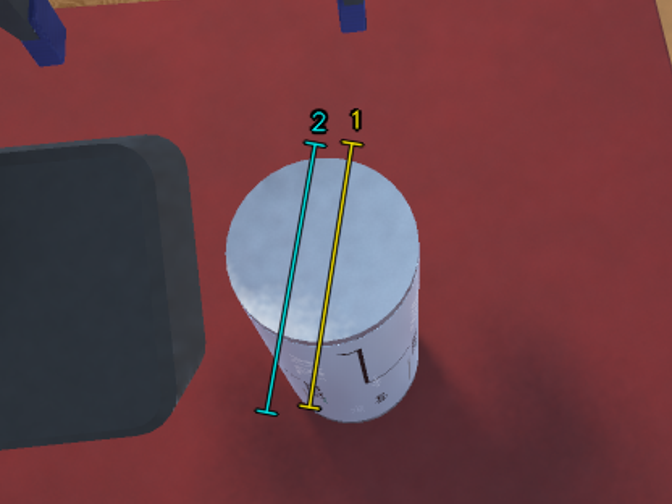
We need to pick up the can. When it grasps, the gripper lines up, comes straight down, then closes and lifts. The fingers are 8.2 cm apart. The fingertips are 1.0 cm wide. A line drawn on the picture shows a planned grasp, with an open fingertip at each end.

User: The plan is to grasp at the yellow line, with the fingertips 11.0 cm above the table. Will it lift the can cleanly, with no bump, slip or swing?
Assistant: Yes.
